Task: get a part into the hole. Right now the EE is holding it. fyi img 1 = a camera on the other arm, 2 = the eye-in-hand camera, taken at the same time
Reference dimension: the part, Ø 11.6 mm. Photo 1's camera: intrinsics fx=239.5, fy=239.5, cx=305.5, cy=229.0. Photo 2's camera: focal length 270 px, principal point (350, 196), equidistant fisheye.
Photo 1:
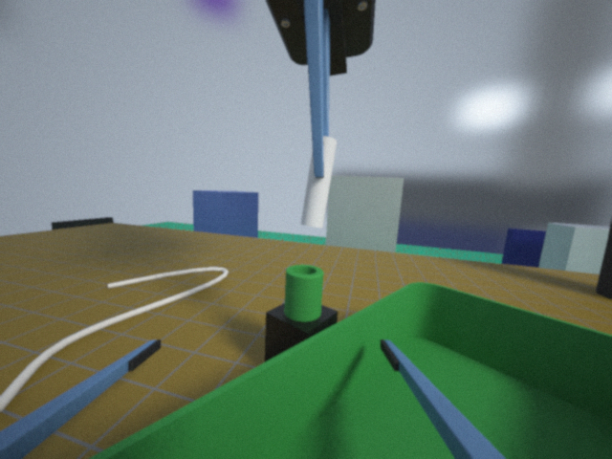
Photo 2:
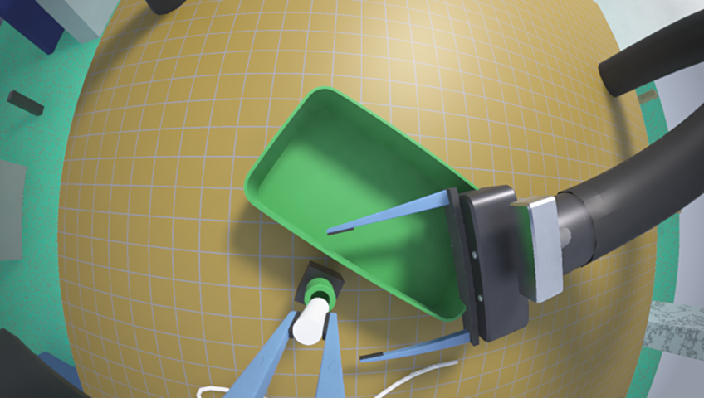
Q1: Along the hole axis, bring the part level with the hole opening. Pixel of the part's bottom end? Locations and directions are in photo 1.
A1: (309, 269)
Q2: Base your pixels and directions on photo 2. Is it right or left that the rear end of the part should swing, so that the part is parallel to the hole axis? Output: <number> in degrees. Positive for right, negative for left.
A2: 6
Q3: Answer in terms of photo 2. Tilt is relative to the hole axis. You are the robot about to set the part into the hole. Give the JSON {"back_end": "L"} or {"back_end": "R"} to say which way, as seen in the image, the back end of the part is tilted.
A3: {"back_end": "L"}
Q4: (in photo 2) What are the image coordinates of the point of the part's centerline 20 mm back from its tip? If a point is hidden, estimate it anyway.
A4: (314, 316)
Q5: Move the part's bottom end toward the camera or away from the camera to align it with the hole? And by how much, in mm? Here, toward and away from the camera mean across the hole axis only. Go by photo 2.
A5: 2.1 mm away
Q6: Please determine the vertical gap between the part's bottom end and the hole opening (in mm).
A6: 23.7
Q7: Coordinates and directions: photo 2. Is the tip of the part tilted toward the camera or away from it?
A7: away
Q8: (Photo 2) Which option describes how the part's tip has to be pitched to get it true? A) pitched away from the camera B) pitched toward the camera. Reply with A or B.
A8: B
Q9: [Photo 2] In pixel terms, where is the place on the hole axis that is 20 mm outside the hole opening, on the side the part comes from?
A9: (320, 309)
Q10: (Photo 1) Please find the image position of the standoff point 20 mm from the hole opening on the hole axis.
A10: (306, 233)
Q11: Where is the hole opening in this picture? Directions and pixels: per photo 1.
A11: (304, 270)
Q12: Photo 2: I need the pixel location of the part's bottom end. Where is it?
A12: (318, 308)
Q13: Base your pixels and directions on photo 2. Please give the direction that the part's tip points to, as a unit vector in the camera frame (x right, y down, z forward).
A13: [-0.02, 0.19, 0.98]
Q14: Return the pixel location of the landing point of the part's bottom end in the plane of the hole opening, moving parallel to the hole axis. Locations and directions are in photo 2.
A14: (317, 297)
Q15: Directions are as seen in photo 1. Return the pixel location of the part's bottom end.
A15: (311, 226)
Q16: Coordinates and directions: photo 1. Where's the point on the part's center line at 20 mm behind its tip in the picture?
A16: (317, 187)
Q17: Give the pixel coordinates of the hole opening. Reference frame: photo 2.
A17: (320, 300)
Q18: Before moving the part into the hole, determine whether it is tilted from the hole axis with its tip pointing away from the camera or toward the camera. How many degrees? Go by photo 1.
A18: 5° toward
